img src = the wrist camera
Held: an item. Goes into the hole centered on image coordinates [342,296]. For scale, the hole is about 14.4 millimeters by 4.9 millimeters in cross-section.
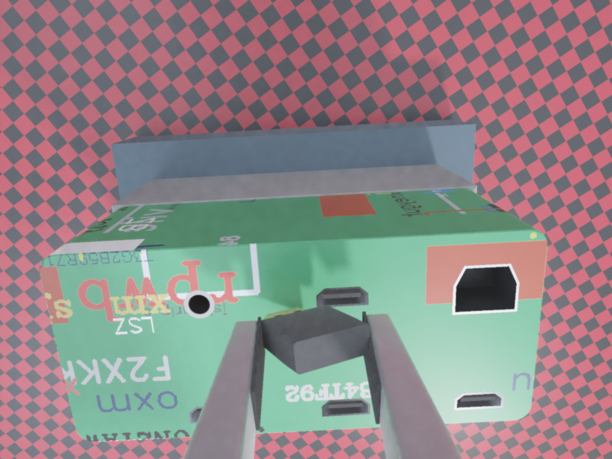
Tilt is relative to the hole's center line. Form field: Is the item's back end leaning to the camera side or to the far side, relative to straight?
The back end leans 11° to the camera side.

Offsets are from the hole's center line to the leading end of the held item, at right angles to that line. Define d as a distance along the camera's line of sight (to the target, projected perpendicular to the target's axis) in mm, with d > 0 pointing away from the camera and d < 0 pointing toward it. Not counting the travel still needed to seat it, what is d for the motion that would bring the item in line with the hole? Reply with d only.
-4

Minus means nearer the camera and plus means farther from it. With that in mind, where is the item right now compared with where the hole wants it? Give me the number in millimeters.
+4 mm

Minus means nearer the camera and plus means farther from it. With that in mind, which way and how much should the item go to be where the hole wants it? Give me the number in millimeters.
-4 mm

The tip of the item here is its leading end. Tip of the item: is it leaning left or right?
Left.

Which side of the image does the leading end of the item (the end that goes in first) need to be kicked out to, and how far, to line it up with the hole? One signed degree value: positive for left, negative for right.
-26°

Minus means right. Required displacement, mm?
-18 mm
